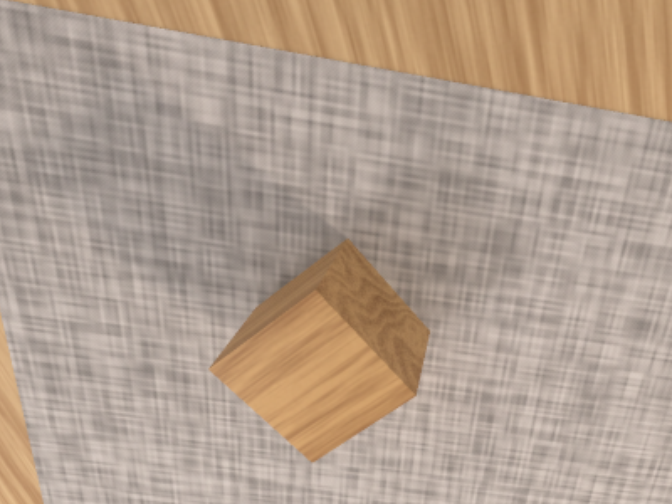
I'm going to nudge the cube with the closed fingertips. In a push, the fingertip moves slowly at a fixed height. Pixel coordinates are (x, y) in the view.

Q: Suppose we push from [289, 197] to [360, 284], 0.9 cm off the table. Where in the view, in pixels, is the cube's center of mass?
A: [330, 348]

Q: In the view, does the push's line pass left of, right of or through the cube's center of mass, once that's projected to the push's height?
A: Right of it

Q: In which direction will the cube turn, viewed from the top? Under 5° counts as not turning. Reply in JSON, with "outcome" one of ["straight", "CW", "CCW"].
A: {"outcome": "CW"}
